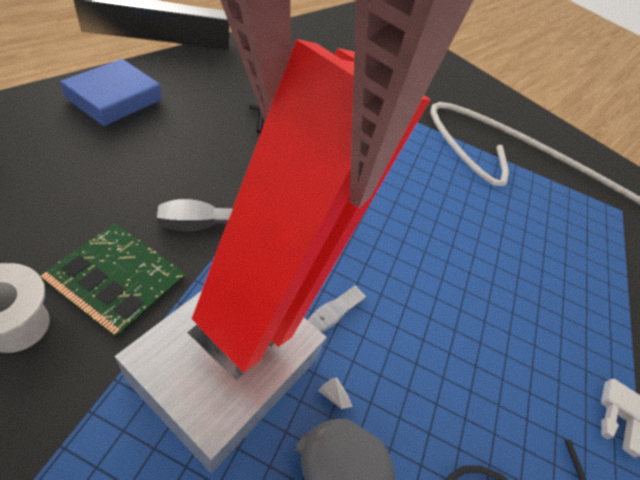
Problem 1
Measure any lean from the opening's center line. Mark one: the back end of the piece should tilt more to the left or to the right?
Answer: left
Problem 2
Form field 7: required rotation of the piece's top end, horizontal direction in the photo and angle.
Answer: Left, 13°
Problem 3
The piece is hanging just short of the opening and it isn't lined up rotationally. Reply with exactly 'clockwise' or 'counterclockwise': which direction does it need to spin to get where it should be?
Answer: counterclockwise
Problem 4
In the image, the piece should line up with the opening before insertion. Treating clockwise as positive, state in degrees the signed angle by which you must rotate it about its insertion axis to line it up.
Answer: -2°
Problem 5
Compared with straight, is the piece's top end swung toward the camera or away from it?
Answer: The top end is swung away from the camera.
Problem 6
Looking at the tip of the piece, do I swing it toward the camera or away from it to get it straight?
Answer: Away
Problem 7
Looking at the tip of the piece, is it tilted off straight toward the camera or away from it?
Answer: Toward
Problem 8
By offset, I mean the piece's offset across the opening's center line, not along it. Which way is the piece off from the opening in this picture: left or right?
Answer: right
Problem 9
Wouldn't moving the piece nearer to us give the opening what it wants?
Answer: No
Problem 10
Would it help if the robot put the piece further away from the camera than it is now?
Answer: Yes
